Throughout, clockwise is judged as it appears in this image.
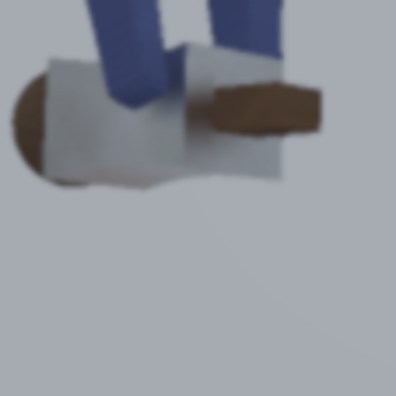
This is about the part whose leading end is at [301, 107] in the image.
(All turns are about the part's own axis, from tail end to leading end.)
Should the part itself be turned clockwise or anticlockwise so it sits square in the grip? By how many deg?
12° clockwise
